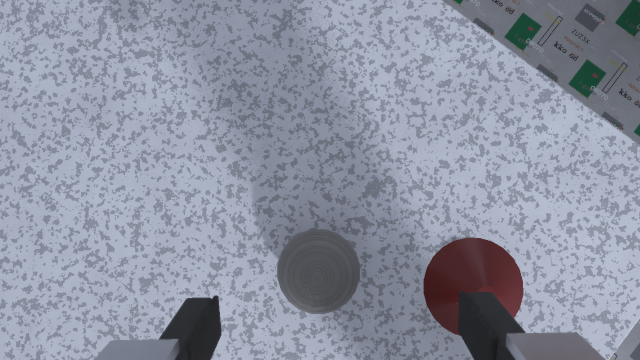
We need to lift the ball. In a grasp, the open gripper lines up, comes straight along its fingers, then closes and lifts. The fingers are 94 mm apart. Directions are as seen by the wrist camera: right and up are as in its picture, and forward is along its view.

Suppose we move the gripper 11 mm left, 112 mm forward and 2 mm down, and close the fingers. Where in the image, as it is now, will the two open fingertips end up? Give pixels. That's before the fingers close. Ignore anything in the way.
(243, 262) and (384, 259)

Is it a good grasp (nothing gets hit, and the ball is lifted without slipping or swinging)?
Yes
